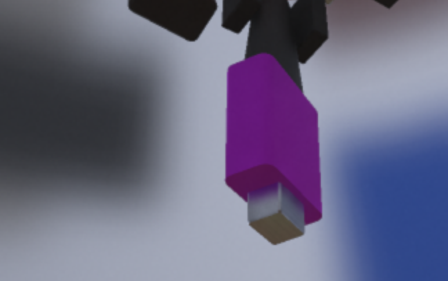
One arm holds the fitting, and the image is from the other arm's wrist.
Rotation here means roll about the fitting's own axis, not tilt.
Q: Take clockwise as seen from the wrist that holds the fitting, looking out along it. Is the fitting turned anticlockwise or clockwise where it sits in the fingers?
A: Anticlockwise
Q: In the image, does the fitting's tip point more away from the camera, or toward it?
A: Toward
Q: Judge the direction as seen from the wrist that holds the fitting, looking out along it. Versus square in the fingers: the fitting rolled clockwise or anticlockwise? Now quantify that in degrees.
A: 29° anticlockwise
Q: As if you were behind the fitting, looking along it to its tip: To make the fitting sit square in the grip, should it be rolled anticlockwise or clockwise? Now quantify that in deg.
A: 29° clockwise
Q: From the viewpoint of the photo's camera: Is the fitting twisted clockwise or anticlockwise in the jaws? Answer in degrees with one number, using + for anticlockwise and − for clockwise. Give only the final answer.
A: -29
